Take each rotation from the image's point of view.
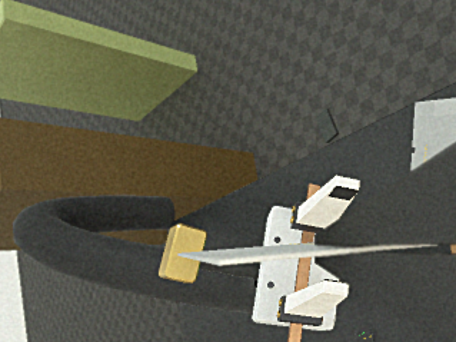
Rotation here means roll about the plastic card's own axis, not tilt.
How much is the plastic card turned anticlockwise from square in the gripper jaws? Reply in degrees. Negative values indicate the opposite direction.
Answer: 4.6
